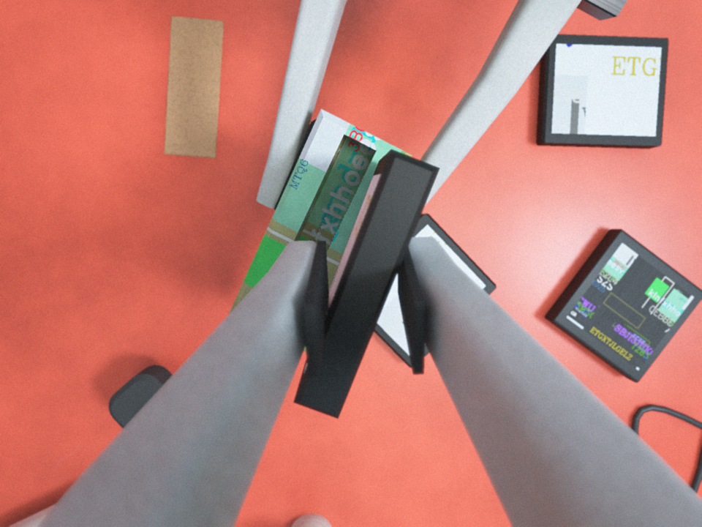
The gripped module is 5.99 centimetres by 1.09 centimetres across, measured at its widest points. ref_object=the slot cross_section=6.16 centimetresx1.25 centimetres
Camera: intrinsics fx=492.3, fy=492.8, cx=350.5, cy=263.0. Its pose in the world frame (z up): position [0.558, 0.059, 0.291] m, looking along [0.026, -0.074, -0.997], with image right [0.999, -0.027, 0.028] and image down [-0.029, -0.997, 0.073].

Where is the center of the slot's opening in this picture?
[322, 221]
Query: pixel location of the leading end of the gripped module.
[361, 247]
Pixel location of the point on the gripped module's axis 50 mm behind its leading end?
[362, 274]
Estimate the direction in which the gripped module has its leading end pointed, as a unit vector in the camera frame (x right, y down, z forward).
[0.02, -0.17, 0.99]
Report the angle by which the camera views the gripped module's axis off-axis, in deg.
8°
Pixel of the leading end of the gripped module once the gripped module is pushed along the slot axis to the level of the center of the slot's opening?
[362, 244]
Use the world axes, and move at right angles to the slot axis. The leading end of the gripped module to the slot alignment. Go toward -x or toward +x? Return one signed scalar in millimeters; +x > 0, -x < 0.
-14.2
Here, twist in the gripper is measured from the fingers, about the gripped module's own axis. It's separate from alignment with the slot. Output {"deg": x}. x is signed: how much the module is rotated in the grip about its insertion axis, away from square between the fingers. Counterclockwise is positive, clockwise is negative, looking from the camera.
{"deg": -23}
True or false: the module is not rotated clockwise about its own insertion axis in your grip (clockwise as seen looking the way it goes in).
False
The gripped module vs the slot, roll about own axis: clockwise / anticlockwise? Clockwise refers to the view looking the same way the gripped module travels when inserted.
anticlockwise
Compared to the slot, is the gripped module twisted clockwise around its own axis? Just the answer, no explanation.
no
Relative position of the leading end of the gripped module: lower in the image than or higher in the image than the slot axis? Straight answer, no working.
lower
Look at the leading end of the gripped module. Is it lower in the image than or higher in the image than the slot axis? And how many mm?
lower, 8.3 mm
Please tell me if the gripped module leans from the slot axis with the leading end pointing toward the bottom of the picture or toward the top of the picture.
down
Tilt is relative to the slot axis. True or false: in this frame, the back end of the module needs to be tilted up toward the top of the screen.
False
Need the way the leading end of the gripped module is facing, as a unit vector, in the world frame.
[0.05, 0.10, -0.99]
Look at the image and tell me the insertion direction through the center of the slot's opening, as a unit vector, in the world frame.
[0.08, 0.17, -0.98]
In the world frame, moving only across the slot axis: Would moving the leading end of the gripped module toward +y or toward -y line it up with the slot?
+y
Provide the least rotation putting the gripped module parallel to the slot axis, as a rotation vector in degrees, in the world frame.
[4, -2, 0]
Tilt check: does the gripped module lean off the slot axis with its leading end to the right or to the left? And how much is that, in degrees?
left, 2°
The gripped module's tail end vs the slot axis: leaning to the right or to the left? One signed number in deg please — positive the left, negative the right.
-2
